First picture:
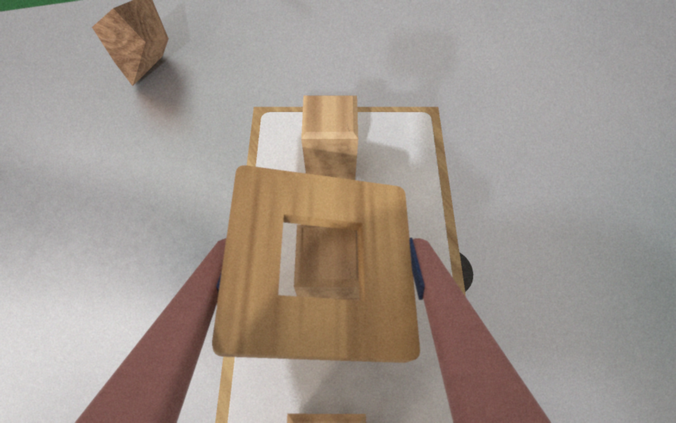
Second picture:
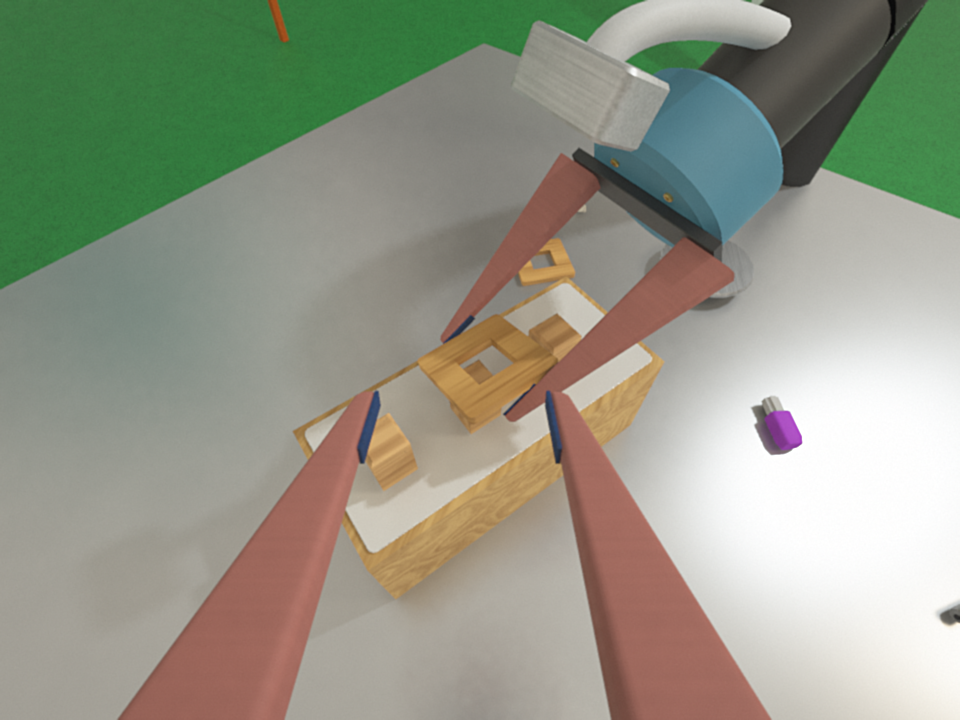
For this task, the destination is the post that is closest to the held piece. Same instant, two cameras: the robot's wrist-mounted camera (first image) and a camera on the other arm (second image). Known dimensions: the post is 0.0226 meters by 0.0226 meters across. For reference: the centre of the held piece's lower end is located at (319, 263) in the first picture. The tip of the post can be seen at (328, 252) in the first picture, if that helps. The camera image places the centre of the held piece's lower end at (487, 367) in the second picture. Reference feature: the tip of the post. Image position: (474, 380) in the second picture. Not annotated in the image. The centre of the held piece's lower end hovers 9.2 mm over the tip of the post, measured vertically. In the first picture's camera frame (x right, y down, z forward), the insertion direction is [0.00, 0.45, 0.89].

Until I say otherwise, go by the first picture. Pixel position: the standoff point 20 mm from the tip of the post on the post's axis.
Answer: (326, 227)
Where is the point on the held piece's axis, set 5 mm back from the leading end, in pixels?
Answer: (322, 257)
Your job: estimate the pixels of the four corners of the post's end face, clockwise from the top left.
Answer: (301, 227), (355, 227), (356, 279), (299, 279)
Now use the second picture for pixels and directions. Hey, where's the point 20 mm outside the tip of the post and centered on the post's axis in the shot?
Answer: (473, 359)
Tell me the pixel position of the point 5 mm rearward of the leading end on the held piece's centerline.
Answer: (485, 361)
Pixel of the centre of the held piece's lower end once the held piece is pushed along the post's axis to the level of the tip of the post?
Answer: (487, 376)
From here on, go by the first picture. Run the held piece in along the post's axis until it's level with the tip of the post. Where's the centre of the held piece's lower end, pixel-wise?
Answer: (320, 272)
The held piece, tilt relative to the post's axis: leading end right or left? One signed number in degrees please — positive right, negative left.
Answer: -14
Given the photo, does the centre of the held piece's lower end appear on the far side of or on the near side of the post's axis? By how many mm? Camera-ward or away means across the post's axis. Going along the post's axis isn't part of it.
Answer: 6.8 mm to the near side
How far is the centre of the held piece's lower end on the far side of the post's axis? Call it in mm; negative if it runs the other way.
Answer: -6.8
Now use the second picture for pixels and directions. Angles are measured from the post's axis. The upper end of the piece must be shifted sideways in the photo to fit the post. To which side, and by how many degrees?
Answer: Right, 9°
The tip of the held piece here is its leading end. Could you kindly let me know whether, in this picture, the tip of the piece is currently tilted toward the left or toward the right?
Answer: The tip is tilted toward the right.
